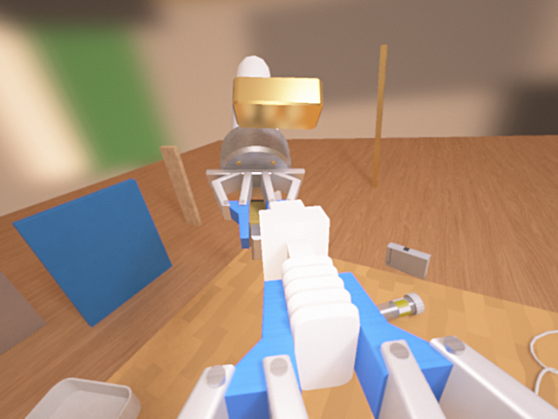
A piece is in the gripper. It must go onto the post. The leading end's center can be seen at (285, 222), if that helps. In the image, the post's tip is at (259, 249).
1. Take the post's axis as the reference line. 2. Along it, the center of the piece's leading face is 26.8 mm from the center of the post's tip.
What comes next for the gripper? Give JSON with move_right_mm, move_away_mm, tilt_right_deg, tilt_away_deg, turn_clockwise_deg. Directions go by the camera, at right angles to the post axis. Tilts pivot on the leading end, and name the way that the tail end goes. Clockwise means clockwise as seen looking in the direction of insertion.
{"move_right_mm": -22.6, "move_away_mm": 34.6, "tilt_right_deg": 0, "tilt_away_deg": 0, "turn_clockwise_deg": 3}
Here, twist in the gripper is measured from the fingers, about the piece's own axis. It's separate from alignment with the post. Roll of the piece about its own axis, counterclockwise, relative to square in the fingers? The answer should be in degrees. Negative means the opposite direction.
0.0
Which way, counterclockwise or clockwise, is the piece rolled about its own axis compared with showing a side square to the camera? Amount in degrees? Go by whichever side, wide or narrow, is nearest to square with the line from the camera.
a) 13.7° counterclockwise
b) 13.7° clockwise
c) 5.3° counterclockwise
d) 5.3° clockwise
b
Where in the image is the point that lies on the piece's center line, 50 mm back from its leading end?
(299, 268)
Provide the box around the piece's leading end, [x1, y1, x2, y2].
[268, 199, 301, 244]
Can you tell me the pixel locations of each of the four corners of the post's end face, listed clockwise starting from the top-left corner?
(253, 239), (264, 239), (264, 258), (254, 259)
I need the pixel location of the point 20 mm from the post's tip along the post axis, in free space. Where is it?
(260, 263)
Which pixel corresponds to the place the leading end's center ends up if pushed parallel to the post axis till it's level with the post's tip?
(281, 207)
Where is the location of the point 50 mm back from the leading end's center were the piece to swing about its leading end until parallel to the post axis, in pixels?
(299, 268)
